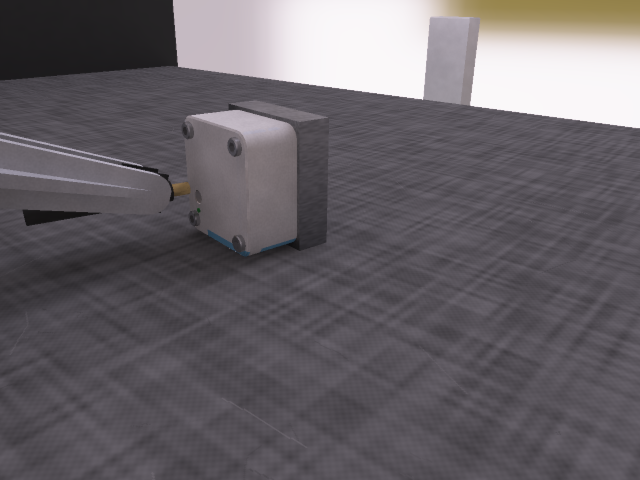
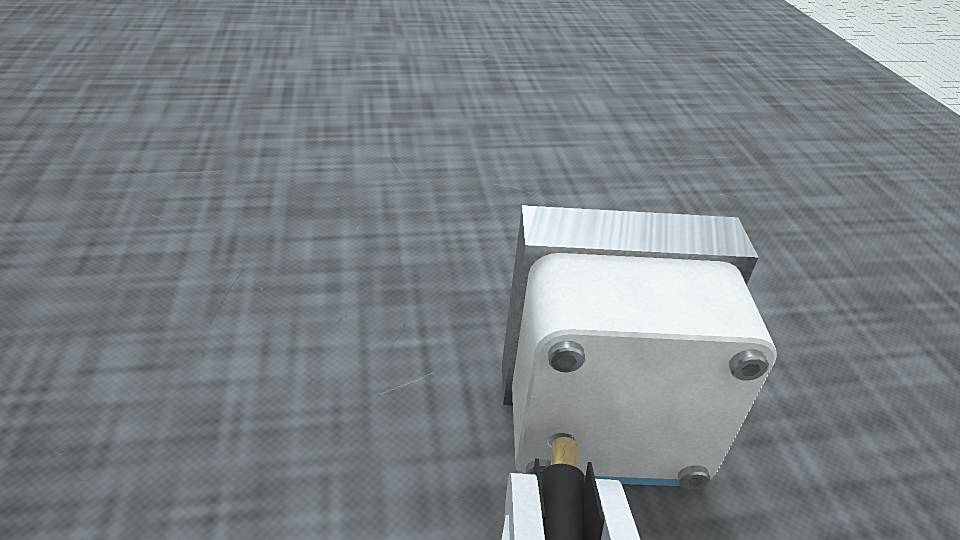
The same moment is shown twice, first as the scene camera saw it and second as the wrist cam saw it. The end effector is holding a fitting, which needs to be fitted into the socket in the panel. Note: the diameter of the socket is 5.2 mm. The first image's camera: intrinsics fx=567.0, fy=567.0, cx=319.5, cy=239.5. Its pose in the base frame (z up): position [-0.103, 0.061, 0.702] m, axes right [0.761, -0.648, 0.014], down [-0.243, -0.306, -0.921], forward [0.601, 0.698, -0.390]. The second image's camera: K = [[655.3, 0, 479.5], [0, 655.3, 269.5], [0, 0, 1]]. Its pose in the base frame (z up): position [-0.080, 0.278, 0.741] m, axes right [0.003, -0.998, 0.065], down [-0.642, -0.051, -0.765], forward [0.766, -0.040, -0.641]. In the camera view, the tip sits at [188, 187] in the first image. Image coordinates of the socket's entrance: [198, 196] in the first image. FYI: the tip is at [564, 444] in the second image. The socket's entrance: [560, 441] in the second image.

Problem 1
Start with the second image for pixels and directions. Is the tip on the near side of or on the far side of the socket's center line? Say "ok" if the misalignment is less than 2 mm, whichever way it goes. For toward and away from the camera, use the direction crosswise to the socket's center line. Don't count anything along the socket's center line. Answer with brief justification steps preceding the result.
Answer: The second image: tip at [564, 444], socket at [560, 441]
The first image: tip at [188, 187], socket at [198, 196]
Let g be the gap along the axis, d the offset away from the second image's camera, and s the offset to the right in the second image
s ≈ 0.7 mm
In the second image it looks 0.6 mm out along the axis: 0.82 g + 0.58 d = 0.6
In the first image it looks -4.2 mm across the axis (down is positive): 0.99 d + 0.15 s = -4.2
Solving: g = 3.8 mm, d = -4.3 mm
Answer: Near side

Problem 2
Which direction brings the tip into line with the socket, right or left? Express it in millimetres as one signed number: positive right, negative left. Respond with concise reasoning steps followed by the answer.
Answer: Tip at [564, 444], socket at [560, 441]
Gap along the axis ≈ 3.8 mm
Pushed straight in, it lands at [563, 428]
Its miss has a component of 3.5 px right
Scale that way ≈ 4.98 px/mm
Offset = 3.5 / 4.98 = 0.7 mm
Answer: -0.7

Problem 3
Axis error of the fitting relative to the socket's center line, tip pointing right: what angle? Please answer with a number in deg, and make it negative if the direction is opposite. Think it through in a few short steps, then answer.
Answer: Tip at [564, 444]
10 mm back along its center line: [562, 489]
If it were straight, that would be at [570, 490]
The difference has a component of 7.4 px left
At about 5.47 px/mm, that's 7.4 / 5.47 = 1.4 mm
Its back end leans asin(1.4 / 10) = 8° that way, so its tip points right
Answer: 8
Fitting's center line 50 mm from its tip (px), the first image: [49, 210]
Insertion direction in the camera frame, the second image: [0.00, -0.64, 0.77]
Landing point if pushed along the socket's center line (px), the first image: [197, 186]
